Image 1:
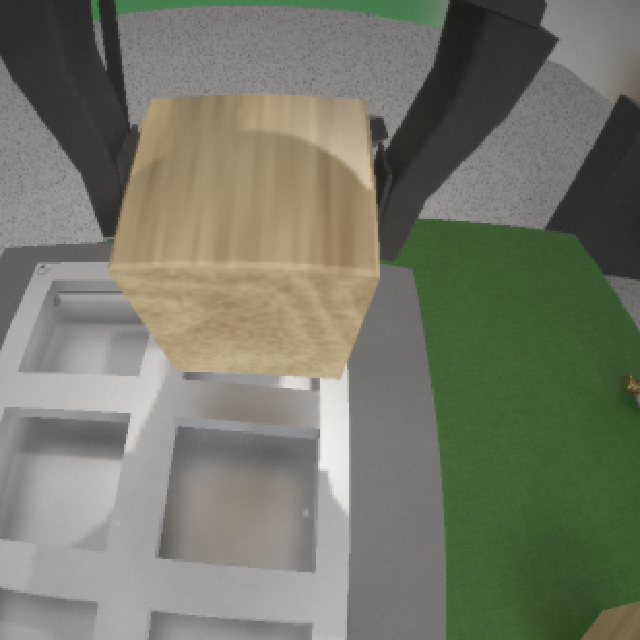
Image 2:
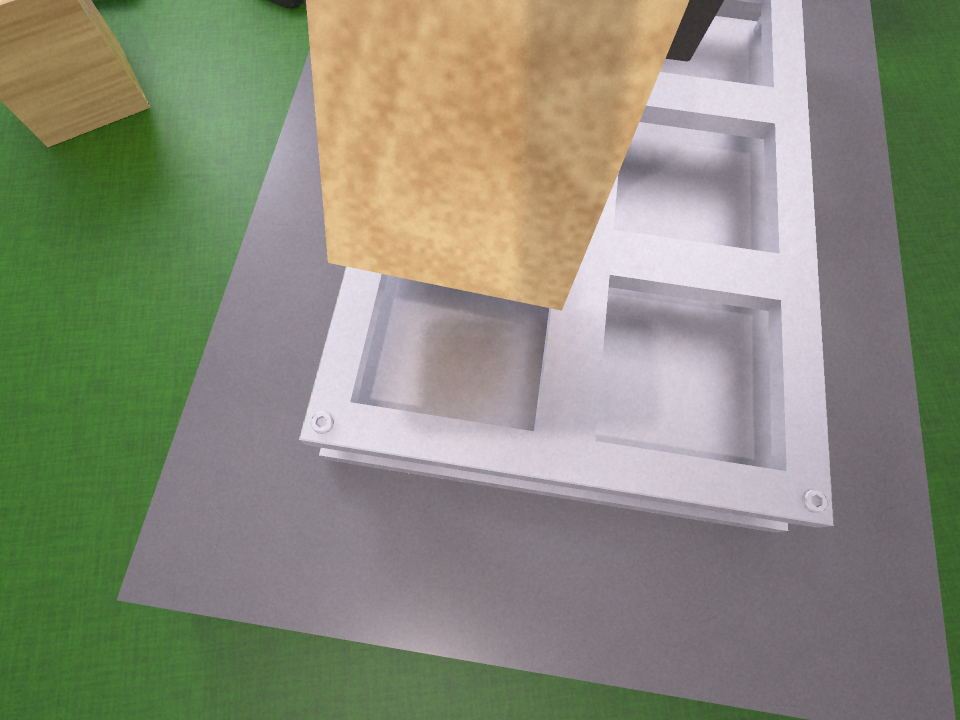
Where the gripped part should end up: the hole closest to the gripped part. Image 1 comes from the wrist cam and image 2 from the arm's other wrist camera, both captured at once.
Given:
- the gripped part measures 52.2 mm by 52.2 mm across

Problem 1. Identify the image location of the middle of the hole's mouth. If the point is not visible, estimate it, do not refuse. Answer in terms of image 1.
(255, 331)
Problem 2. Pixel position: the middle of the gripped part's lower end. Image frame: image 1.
(262, 301)
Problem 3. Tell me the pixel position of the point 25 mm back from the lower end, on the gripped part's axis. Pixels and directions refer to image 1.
(258, 263)
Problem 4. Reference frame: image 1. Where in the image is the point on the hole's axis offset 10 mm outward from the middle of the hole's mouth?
(257, 315)
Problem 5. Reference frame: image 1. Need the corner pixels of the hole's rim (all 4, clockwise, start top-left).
(199, 282), (319, 293), (319, 391), (181, 379)
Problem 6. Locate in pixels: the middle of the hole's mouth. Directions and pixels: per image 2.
(458, 331)
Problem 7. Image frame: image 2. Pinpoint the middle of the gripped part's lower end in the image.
(462, 215)
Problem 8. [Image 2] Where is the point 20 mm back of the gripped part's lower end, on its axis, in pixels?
(474, 143)
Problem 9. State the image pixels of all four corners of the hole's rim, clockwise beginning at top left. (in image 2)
(389, 241), (556, 266), (536, 431), (350, 402)
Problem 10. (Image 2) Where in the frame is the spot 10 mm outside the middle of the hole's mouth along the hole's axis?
(458, 317)
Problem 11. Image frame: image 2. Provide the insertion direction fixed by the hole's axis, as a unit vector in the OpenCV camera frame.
[-0.02, 0.35, 0.94]
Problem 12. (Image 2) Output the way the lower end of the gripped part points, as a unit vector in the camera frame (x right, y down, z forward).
[-0.15, 0.59, 0.80]
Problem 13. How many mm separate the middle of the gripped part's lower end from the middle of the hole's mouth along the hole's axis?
35.5 mm
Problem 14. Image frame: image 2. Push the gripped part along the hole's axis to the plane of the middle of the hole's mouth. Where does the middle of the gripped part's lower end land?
(463, 282)
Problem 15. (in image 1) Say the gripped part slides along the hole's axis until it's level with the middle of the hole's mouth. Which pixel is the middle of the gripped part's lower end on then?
(255, 363)
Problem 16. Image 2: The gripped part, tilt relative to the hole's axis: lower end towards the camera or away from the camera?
towards
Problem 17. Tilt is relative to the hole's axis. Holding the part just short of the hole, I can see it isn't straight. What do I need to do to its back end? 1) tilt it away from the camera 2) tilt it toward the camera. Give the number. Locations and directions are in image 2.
2
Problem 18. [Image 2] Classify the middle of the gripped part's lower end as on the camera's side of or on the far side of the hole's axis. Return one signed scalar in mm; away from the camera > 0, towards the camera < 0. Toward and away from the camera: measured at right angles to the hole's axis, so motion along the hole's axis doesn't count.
16.1
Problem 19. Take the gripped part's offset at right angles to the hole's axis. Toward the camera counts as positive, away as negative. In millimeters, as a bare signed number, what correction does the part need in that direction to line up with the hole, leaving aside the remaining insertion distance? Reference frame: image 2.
16.1
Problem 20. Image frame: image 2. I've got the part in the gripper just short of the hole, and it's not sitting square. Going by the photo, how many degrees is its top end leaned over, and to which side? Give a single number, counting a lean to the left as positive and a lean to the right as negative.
-8°
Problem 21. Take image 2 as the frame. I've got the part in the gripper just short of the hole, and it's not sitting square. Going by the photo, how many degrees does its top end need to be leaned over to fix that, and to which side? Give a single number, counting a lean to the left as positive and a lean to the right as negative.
8°
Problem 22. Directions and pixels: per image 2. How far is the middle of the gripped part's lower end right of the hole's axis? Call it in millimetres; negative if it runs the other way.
1.8
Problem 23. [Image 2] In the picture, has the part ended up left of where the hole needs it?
No
